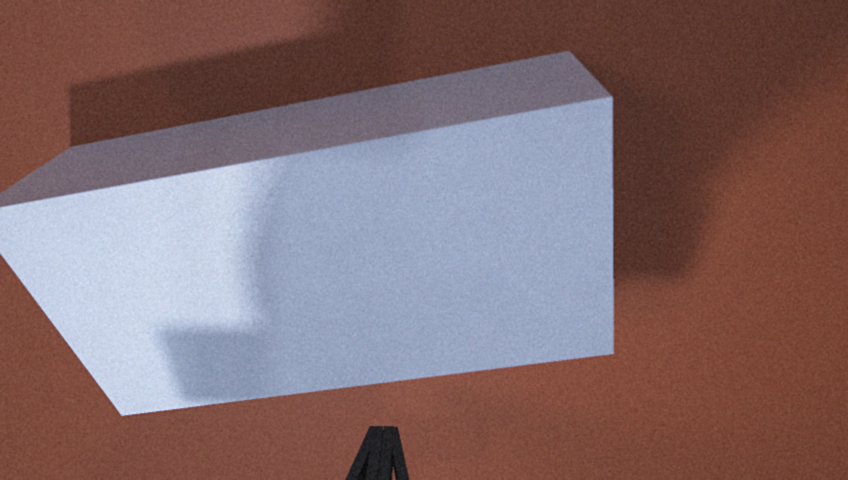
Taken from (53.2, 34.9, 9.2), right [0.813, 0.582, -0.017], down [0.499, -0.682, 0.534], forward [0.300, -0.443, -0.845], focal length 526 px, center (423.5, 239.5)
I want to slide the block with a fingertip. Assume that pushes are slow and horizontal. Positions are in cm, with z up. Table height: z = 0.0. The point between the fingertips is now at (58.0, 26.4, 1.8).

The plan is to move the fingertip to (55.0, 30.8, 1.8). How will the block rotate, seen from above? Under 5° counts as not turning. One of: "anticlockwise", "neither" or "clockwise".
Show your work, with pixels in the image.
The push goes from (384, 432) to (375, 219).
In the image, it goes mostly up.
The center of mass is at (330, 245). Projected to the push's height, it's at (325, 261).
The push's line passes right of the center of mass.
Pushing up, right of the center of mass, turns it counterclockwise.
Answer: anticlockwise
